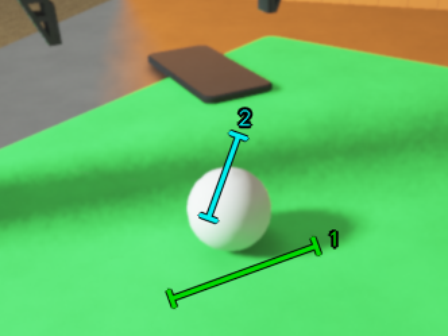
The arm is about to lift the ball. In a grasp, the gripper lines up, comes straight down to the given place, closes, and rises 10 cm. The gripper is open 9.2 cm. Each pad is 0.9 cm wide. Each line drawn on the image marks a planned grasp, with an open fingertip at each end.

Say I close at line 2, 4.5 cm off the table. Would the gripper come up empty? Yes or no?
Yes
